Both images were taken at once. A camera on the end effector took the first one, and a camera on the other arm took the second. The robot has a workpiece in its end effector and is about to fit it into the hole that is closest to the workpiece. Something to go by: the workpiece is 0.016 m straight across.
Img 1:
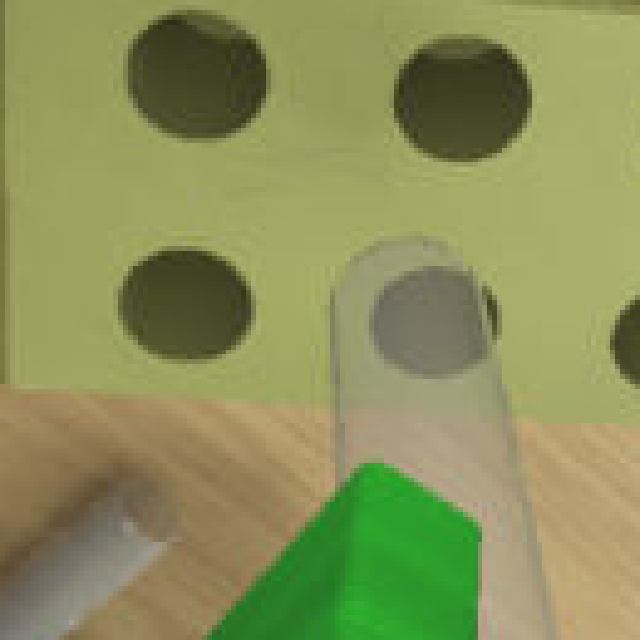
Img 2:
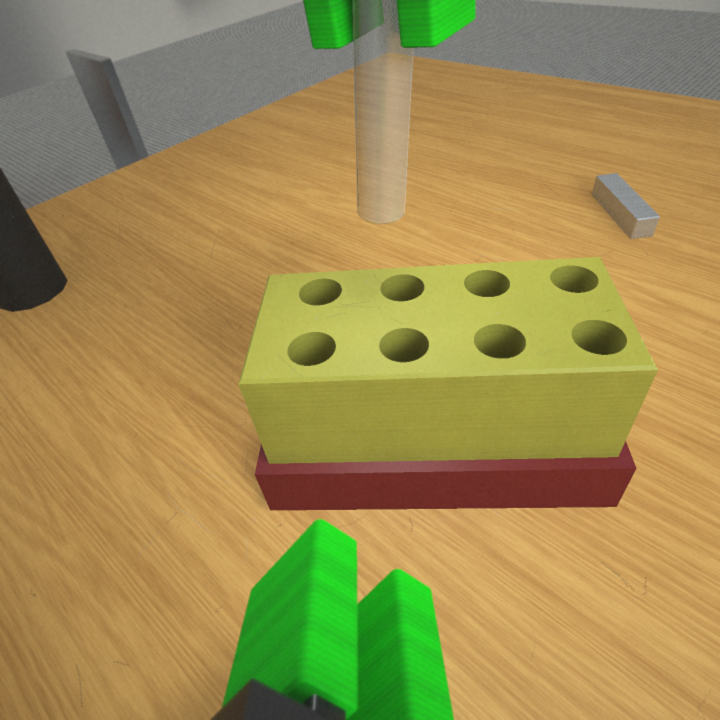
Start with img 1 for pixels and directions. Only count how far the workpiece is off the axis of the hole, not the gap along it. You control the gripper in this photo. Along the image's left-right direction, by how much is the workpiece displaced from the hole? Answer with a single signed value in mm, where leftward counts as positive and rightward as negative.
+6.8 mm
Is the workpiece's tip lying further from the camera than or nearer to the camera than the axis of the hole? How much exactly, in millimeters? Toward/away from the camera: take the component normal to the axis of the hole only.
Further, 6.3 mm
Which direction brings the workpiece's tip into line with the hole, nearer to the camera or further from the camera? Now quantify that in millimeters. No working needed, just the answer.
Nearer, 6.3 mm
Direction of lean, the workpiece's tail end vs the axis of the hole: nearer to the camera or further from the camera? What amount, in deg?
Further, 1°
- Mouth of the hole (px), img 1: [462, 100]
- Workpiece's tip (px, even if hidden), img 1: [406, 301]
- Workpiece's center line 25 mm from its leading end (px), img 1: [426, 457]
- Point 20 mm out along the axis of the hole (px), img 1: [466, 171]
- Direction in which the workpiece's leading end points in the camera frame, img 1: [-0.15, -0.39, 0.91]
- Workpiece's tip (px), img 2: [380, 213]
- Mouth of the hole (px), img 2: [402, 287]
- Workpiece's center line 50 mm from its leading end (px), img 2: [383, 42]
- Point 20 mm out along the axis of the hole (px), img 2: [400, 243]
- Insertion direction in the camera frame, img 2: [0.09, 0.70, 0.70]
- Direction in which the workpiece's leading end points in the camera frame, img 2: [0.02, 0.70, 0.72]
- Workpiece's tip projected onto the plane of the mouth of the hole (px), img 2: [387, 299]
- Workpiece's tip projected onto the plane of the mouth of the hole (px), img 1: [409, 147]
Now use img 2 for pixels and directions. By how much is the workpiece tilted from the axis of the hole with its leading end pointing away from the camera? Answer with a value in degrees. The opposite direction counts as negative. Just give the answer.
1
